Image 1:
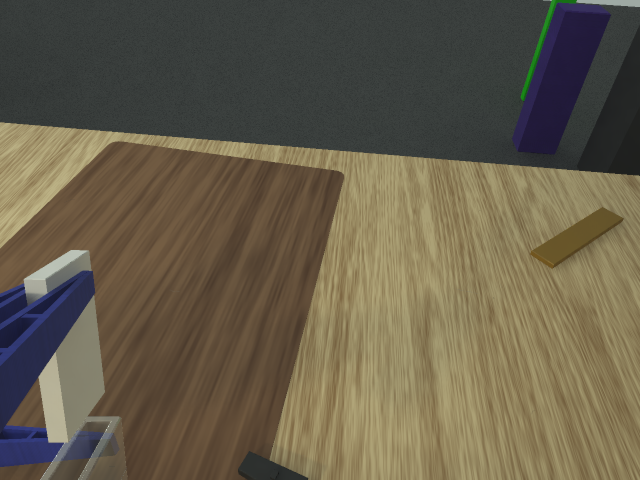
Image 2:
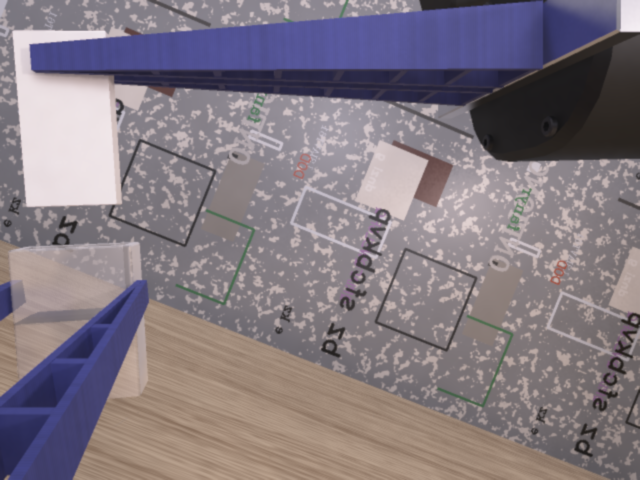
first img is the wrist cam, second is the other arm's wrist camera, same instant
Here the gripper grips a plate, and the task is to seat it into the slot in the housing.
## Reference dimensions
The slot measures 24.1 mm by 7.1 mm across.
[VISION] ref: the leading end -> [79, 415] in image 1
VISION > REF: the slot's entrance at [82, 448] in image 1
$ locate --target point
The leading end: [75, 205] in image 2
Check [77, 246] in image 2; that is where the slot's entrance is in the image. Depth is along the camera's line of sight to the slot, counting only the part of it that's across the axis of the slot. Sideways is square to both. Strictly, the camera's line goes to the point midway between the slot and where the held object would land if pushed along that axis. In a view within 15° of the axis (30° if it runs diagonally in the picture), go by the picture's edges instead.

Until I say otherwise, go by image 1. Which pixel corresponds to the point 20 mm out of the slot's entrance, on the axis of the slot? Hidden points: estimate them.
[73, 384]
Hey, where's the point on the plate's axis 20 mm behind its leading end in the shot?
[70, 349]
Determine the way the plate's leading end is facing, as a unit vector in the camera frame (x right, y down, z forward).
[-0.02, 0.96, 0.28]
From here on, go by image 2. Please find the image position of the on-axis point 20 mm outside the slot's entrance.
[71, 168]
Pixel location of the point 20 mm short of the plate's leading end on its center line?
[70, 127]
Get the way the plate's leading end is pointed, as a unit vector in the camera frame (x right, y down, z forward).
[0.03, 1.00, 0.08]
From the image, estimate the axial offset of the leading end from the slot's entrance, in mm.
10.5 mm
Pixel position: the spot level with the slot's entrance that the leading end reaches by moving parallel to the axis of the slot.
[78, 245]
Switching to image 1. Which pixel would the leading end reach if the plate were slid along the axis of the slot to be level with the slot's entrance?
[83, 448]
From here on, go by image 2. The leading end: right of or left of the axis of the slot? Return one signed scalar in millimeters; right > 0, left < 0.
0.3
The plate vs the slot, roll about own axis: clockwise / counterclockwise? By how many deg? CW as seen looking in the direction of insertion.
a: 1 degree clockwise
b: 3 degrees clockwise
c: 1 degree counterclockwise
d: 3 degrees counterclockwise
b
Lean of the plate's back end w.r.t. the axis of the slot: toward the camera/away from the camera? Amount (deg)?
0 degrees
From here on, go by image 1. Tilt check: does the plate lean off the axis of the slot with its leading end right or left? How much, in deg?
0 degrees
